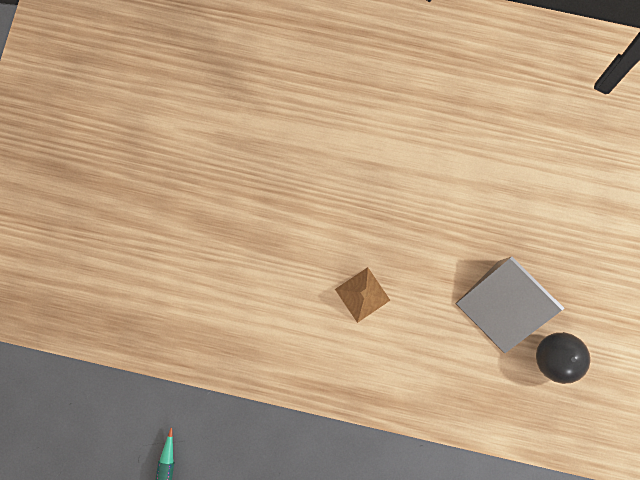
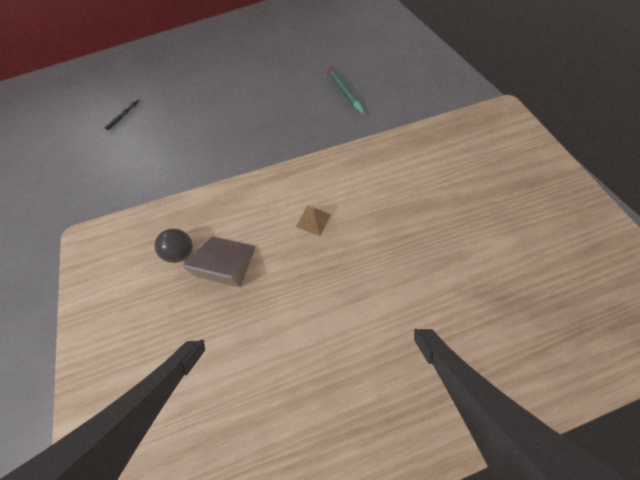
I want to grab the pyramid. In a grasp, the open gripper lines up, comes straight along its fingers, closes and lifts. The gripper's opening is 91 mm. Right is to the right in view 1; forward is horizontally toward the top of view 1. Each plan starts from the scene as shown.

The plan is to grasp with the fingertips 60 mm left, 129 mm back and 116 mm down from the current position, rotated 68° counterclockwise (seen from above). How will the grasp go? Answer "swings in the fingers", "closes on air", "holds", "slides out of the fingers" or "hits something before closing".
closes on air

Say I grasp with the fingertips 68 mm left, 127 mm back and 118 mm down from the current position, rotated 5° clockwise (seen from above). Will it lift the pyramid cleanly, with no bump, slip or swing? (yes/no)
no

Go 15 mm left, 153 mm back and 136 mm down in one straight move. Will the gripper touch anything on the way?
Yes.

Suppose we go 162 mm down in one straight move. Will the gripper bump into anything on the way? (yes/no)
yes
